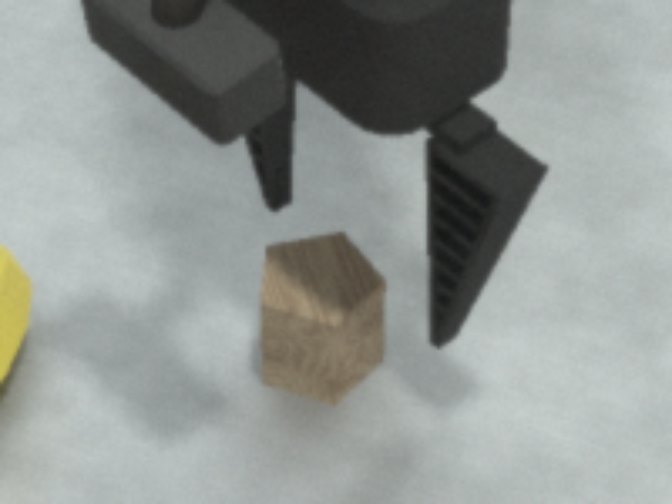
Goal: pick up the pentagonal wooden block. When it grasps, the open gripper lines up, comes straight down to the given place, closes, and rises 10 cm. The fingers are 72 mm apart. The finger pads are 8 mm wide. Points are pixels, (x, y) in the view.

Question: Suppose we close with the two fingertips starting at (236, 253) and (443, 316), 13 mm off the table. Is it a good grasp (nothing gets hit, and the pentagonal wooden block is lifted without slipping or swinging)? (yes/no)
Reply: no
